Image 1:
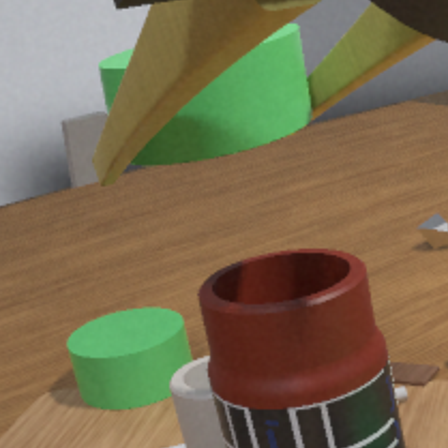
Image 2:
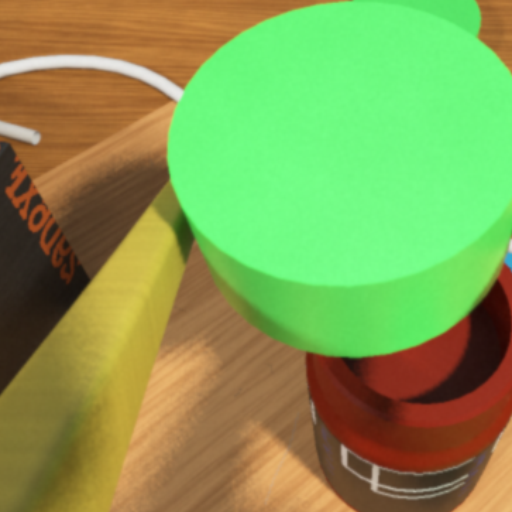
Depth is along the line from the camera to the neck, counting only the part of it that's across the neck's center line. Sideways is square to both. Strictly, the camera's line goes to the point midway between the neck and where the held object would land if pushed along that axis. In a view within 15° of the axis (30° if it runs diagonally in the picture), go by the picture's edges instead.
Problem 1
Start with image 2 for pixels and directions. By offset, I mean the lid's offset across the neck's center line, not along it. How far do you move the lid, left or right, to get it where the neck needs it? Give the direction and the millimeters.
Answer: 14.9 mm right
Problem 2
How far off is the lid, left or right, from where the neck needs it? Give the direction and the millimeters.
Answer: 14.9 mm left
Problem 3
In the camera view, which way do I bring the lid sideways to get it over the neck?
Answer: To the right
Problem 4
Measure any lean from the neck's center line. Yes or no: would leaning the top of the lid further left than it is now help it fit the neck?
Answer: no
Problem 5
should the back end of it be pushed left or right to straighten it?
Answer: right
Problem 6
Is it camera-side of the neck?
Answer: Yes.
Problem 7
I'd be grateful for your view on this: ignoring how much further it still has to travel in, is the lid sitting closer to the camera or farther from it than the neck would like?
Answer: closer
